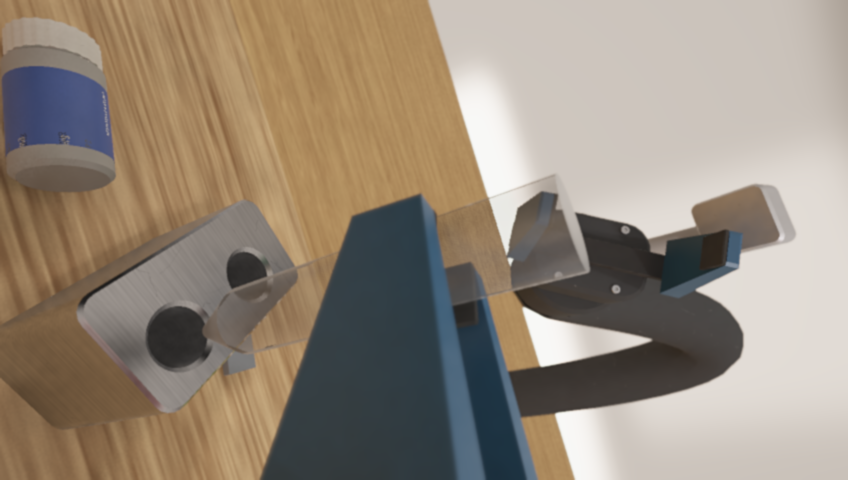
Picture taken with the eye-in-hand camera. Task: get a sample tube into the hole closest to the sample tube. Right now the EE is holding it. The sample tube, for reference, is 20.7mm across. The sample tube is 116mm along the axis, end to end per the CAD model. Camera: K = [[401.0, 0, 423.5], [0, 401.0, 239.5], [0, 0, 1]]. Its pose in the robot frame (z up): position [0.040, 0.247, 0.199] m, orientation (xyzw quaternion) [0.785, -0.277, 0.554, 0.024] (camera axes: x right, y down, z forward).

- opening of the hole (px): [182, 335]
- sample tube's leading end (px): [210, 330]
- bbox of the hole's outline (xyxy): [150, 305, 210, 367]
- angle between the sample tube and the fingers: 89°
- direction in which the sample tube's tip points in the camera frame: [-0.86, 0.29, 0.43]
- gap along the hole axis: 16 mm
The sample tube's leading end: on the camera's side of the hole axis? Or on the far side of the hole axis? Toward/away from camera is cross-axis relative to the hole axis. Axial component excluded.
camera's side
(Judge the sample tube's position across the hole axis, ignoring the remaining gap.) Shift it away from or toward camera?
Away
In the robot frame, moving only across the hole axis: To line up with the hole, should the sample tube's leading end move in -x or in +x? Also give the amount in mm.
2 mm +x
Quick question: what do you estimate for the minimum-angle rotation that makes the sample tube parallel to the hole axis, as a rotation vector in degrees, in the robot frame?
[2, 2, 0]
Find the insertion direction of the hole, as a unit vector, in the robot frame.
[0.00, 0.00, -1.00]
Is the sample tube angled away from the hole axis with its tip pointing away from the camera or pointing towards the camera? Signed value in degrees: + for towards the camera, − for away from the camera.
-3
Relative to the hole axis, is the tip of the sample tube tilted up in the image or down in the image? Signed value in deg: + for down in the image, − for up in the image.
1
